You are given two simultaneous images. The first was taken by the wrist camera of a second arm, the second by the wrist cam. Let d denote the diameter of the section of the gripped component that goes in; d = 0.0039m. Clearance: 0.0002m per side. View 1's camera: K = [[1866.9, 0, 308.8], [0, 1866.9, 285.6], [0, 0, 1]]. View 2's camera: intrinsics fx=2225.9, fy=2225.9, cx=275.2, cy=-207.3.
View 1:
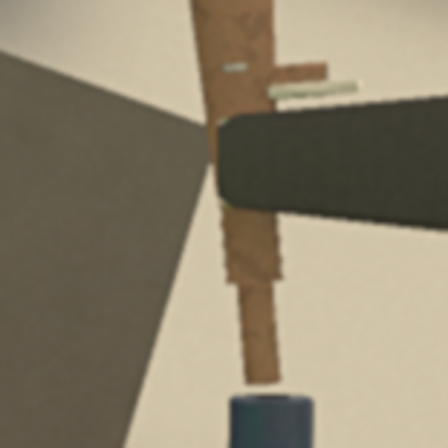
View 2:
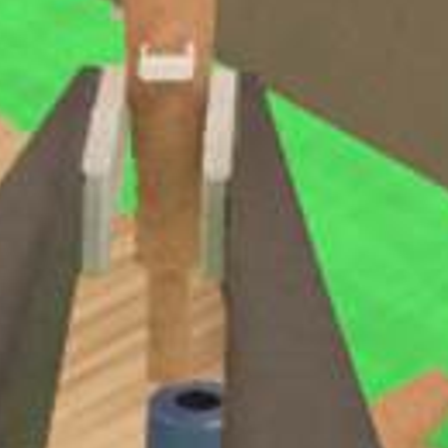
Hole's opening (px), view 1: (271, 396)
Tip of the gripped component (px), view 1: (262, 383)
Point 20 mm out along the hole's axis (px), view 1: (274, 208)
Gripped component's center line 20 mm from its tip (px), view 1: (247, 192)
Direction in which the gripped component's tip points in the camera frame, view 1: [0.08, 0.99, 0.08]
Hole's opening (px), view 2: (198, 400)
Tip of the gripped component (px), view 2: (169, 378)
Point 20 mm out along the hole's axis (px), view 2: (207, 184)
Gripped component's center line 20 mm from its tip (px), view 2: (168, 156)
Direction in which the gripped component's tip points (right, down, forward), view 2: [0.00, 1.00, 0.09]
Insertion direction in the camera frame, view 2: [-0.05, 0.98, 0.18]
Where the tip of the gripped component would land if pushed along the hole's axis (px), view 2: (168, 395)
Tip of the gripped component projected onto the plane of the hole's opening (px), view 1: (262, 399)

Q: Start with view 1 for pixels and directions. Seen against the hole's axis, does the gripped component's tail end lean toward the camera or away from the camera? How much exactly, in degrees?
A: Toward, 2.2 degrees

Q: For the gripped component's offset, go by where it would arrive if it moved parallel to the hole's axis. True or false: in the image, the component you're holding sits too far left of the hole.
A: True

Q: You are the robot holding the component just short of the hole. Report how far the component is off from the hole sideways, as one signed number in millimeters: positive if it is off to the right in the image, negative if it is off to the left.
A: -0.9 mm

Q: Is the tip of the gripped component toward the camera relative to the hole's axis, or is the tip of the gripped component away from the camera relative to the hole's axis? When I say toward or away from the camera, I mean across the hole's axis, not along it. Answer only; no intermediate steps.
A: Toward

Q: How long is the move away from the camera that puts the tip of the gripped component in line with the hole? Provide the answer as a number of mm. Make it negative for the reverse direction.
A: +2.6

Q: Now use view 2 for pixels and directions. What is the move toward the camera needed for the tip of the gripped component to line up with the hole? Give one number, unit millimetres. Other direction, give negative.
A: +0.8

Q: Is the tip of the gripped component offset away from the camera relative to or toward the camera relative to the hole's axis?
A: Away

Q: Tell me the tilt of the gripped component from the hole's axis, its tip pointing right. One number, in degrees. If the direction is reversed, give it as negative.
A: +2.4

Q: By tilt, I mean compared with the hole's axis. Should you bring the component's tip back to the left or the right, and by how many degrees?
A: The left, 2.4°
